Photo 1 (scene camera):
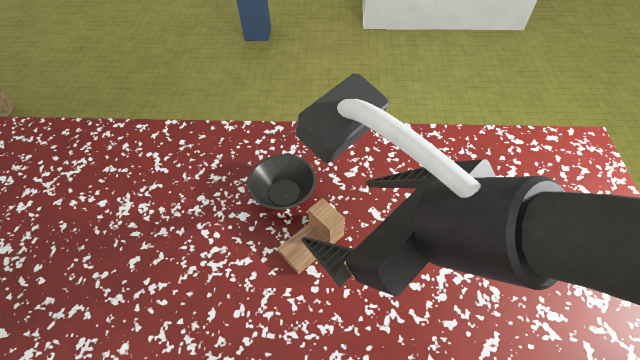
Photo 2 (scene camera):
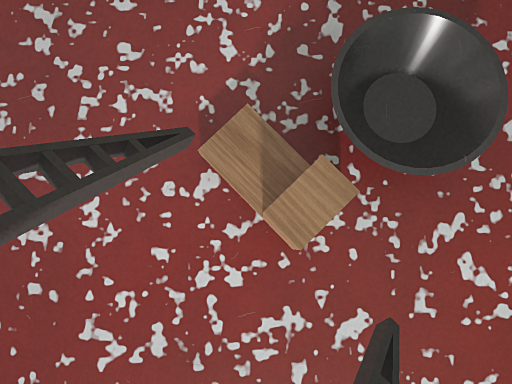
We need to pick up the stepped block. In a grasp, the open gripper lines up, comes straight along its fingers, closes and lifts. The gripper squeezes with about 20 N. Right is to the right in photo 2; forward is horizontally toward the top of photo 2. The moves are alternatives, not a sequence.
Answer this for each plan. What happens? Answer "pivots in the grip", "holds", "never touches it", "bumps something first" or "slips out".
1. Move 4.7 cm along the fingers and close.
holds
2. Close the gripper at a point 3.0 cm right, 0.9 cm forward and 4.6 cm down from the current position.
holds
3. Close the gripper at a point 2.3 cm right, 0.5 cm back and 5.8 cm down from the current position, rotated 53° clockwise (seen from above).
holds
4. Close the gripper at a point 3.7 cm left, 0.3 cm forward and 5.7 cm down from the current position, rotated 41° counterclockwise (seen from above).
bumps something first
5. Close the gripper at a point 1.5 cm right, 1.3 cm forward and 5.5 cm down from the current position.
holds
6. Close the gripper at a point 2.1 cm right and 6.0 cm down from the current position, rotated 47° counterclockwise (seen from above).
slips out
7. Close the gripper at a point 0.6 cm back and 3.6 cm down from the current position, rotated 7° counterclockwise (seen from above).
never touches it
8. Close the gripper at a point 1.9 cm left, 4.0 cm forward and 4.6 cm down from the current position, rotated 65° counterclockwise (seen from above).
bumps something first
